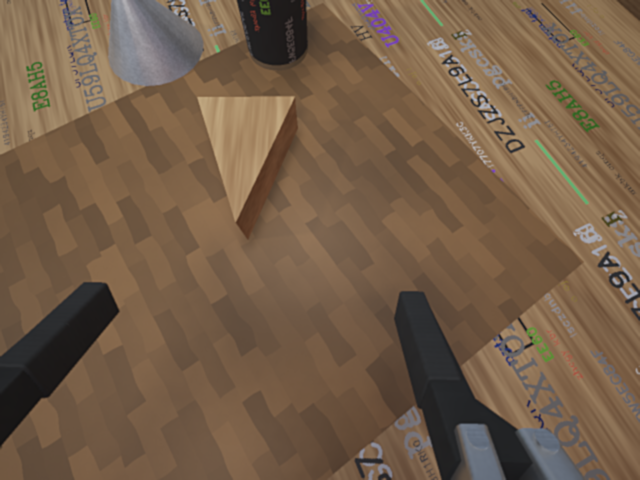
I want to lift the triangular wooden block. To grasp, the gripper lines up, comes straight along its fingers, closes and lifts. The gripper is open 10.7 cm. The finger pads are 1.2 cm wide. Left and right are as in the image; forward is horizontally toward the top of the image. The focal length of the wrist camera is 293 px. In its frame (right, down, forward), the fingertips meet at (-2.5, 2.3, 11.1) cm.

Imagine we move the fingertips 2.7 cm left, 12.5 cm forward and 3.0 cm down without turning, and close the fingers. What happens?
The fingers miss it, and close on air.

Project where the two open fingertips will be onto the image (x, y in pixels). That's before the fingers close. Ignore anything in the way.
(147, 97) and (322, 102)
